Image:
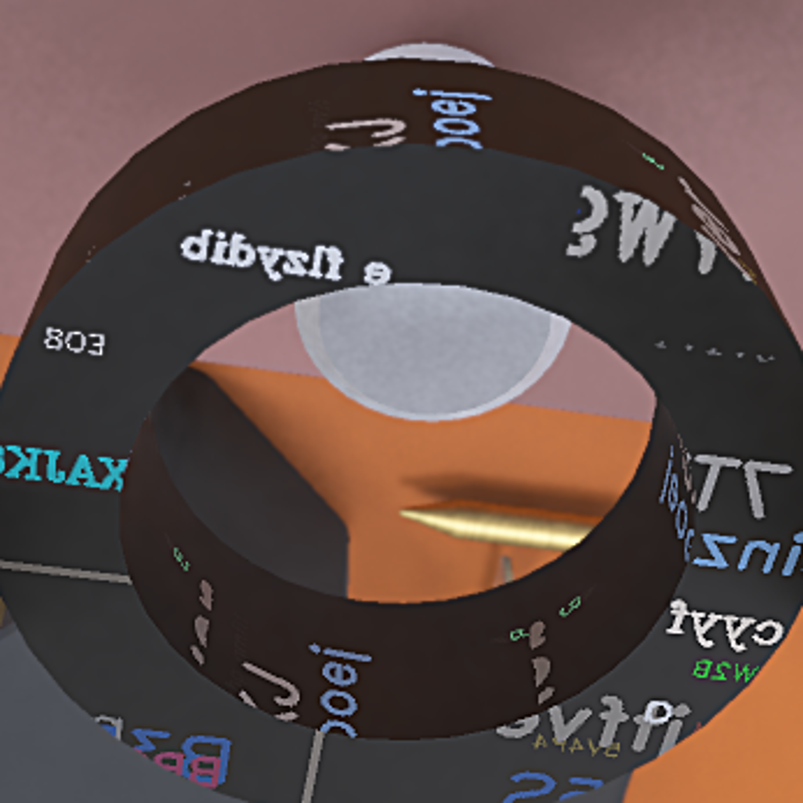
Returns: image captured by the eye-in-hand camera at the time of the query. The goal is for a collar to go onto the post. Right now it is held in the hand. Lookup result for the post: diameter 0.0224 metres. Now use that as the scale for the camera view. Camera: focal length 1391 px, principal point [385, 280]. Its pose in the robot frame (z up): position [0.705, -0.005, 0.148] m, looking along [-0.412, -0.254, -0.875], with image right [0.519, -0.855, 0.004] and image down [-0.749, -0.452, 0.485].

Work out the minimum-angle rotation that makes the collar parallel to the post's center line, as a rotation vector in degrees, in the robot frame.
[0, 0, 0]

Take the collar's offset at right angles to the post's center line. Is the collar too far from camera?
No

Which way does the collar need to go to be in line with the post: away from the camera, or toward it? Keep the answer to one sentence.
It needs to go away from the camera.

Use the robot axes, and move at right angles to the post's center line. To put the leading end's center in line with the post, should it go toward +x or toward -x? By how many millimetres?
3.5 mm -x

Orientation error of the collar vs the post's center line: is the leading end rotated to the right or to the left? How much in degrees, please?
0°

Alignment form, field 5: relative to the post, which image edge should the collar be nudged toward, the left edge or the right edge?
Right edge

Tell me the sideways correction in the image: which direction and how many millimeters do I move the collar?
Right, 2.6 mm

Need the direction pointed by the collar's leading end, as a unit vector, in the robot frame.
[-0.01, 0.00, -1.00]
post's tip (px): [435, 318]
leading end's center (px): [402, 410]
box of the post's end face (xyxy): [318, 214, 551, 414]
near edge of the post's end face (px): [430, 214]
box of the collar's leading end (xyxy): [30, 56, 774, 683]
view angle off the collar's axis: 34°
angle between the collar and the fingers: 1°
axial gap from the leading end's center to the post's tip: 21.3 mm
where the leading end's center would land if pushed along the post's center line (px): [398, 253]
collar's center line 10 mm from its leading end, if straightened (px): [405, 508]
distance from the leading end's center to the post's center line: 6.5 mm
